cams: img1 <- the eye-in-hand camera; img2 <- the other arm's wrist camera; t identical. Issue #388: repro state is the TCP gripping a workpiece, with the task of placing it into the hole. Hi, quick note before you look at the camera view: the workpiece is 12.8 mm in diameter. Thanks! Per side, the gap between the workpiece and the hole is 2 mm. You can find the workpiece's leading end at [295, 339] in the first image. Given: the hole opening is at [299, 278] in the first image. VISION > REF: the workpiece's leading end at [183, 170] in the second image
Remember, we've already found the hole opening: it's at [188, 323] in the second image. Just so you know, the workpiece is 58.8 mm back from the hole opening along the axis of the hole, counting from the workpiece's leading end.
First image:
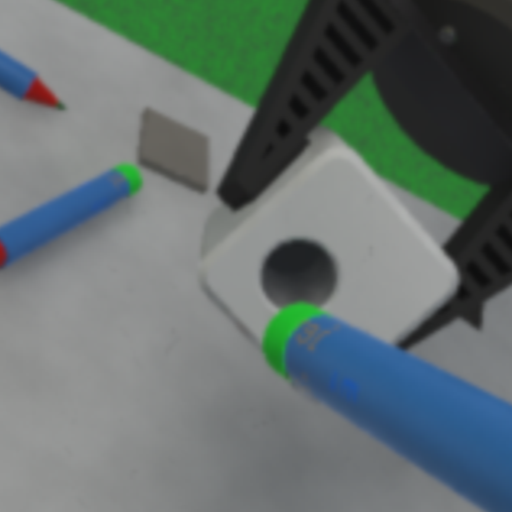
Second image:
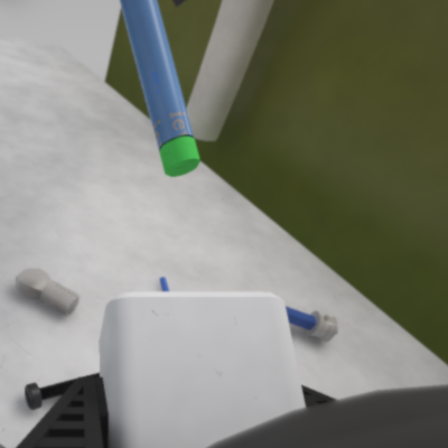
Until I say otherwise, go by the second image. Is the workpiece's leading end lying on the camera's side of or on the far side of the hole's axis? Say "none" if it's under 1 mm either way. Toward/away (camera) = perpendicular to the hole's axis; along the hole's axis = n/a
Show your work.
The second image: leading end at [183, 170], hole at [188, 323]
The first image: leading end at [295, 339], hole at [299, 278]
Let g be the gap along the axis, d the offset away from the second image's camera, and s the offset to the right in the second image
s ≈ 3.5 mm
In the second image it looks 55.6 mm out along the axis: 0.96 g - 0.29 d = 55.6
In the first image it looks -3.2 mm across the axis (right is positive): -0.99 d - 0.17 s = -3.2
Solving: g = 58.7 mm, d = 2.6 mm
Answer: far side

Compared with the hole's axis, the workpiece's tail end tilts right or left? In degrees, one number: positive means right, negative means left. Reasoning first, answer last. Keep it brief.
Leading end at [183, 170]
50 mm back along its center line: [149, 43]
If it were straight, that would be at [171, 70]
The difference has a component of 18.5 px left
At about 2.69 px/mm, that's 18.5 / 2.69 = 6.9 mm
Its tail end leans asin(6.9 / 50) = 8° that way, so its leading end points right
Answer: -8

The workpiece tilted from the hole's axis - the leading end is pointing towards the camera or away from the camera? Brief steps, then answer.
Leading end at [183, 170]
50 mm back along its center line: [149, 43]
If it were straight, that would be at [171, 70]
The difference has a component of 37.9 px towards the camera
At about 2.33 px/mm, that's 37.9 / 2.33 = 16.3 mm
Its tail end leans asin(16.3 / 50) = 19° that way, so its leading end points away from the camera
Answer: away
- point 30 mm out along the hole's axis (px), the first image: [307, 310]
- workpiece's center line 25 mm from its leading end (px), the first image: [363, 378]
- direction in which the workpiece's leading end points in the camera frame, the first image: [-0.43, -0.17, 0.89]
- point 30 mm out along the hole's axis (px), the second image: [179, 237]
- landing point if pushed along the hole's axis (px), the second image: [201, 325]
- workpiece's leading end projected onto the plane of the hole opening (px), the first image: [281, 269]

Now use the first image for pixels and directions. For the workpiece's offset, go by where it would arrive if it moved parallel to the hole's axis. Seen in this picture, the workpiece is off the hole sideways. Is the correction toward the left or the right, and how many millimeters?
Toward the right, 3.9 mm

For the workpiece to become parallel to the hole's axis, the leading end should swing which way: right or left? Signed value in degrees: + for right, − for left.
21

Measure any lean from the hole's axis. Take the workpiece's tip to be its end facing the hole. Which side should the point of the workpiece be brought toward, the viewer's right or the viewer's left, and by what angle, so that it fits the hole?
The viewer's right, 21°
